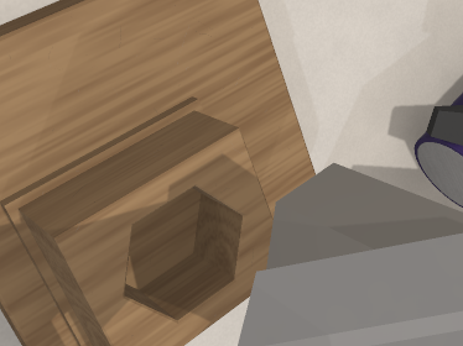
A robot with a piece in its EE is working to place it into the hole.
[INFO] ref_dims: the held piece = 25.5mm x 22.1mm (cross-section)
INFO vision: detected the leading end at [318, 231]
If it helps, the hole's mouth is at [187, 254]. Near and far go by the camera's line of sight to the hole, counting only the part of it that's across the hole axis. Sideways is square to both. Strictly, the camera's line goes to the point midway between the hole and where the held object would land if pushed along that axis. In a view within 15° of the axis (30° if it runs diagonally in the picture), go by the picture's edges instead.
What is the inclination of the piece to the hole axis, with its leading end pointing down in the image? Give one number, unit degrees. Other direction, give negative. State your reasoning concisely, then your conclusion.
Leading end at [318, 231]
10 mm back along its center line: [355, 249]
If it were straight, that would be at [355, 249]
The difference has a component of 0.0 px down in the image
At about 6.12 px/mm, that's 0.0 / 6.12 = 0.0 mm
Its rear end leans asin(0.0 / 10) = 0° that way
=> 0
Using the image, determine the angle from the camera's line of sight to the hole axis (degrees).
36
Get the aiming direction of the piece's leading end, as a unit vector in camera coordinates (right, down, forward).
[-0.68, -0.18, 0.71]
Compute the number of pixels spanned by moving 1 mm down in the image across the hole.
5.0
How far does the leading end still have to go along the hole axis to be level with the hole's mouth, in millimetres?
39.2 mm
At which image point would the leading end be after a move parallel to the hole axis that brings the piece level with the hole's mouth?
[205, 175]
